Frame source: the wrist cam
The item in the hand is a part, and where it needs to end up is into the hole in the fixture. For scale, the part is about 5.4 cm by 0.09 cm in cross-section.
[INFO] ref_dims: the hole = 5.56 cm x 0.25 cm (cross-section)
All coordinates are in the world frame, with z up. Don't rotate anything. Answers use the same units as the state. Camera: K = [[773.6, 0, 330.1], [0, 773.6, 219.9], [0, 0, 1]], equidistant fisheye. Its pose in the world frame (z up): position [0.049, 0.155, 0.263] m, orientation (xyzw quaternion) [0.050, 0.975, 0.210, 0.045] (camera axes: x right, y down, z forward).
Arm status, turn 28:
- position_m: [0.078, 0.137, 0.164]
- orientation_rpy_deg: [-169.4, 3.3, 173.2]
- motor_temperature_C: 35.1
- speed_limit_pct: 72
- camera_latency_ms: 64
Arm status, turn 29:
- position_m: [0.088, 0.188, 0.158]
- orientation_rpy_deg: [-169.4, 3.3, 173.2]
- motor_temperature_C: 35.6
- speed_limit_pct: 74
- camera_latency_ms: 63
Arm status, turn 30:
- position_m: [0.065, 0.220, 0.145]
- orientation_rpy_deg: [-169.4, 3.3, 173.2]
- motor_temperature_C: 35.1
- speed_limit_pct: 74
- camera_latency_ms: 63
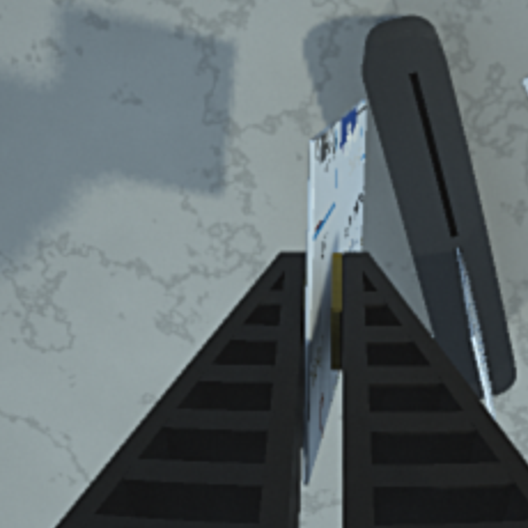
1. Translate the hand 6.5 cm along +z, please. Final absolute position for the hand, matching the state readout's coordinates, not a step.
[0.065, 0.220, 0.210]
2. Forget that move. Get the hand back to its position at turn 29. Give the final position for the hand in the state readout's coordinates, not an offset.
[0.088, 0.188, 0.158]
